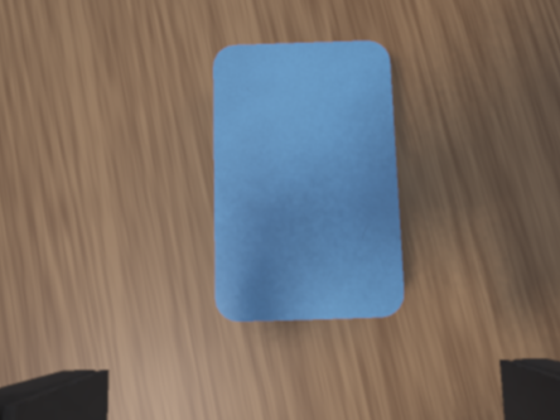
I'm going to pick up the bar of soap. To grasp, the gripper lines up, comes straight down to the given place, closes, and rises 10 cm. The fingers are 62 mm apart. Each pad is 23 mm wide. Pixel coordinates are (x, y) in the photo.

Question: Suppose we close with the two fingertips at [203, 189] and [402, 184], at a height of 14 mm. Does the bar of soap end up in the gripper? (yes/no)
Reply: yes
